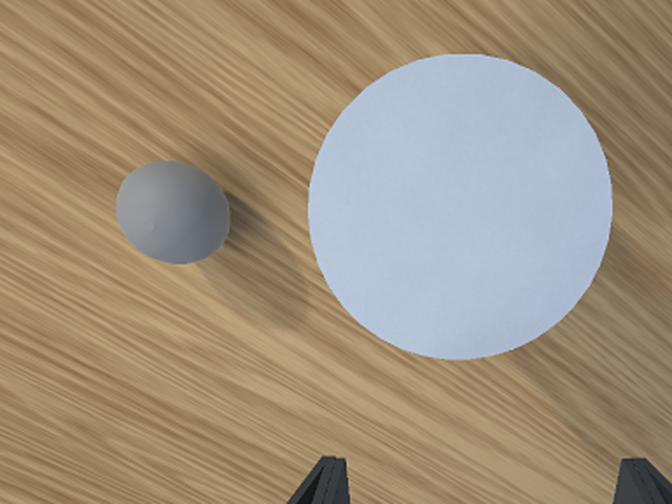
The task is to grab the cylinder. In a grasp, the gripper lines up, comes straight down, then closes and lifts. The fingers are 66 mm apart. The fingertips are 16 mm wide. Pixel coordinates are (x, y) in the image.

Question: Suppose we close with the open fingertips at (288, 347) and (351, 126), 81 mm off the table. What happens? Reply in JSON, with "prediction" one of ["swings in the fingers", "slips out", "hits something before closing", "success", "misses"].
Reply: {"prediction": "hits something before closing"}
